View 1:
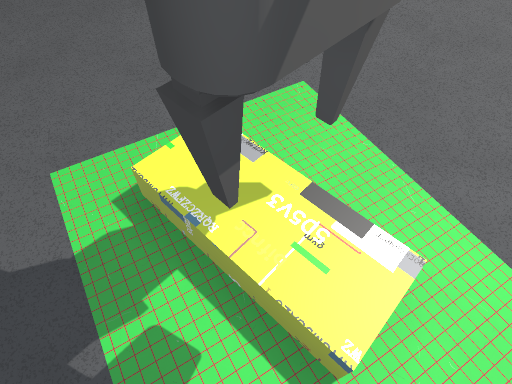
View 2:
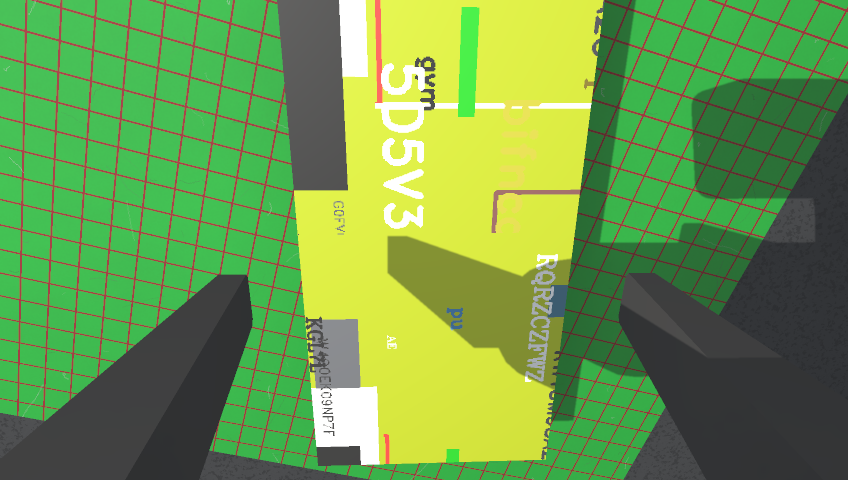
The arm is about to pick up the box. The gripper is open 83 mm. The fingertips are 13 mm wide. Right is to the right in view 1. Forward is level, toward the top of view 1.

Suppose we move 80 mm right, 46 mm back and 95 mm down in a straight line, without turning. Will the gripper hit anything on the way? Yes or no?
Yes
